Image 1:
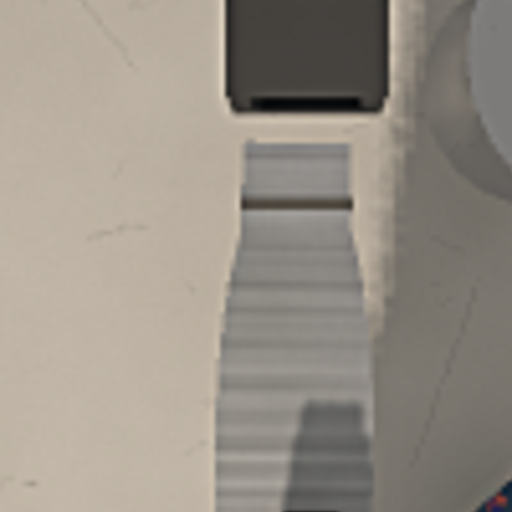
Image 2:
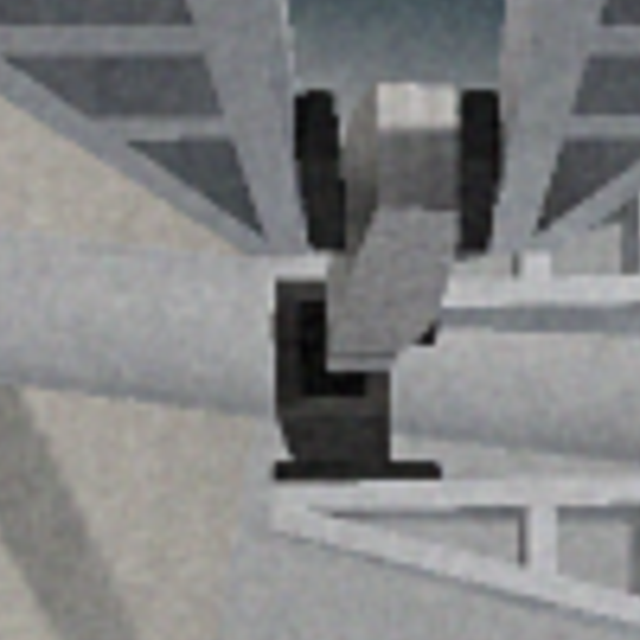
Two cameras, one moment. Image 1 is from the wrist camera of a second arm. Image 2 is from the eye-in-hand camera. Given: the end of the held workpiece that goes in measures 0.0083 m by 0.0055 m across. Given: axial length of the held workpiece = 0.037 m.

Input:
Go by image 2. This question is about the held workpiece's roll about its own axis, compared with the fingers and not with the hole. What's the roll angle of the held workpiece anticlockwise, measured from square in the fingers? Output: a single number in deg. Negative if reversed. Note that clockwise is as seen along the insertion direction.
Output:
0

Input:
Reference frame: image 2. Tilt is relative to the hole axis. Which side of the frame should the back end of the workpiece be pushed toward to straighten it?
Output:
Left

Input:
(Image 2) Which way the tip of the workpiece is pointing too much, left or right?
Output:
It points too much to the left.

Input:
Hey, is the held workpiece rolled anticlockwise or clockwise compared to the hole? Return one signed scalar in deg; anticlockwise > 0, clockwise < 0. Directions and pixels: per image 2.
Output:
0
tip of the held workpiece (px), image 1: (297,151)
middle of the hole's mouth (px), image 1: (307,104)
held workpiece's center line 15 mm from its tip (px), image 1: (295,342)
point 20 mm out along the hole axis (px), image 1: (307,354)
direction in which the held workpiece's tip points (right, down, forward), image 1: [0.01, -0.98, 0.21]
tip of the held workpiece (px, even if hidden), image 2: (357,325)
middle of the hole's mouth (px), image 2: (331,347)
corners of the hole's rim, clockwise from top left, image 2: (297,299), (364,299), (365,395), (298,396)
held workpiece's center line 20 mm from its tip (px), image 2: (385,242)
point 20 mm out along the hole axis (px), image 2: (319,272)
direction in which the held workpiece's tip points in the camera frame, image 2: [-0.16, 0.11, 0.98]
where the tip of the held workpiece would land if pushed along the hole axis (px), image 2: (359,338)
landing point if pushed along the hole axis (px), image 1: (297,99)
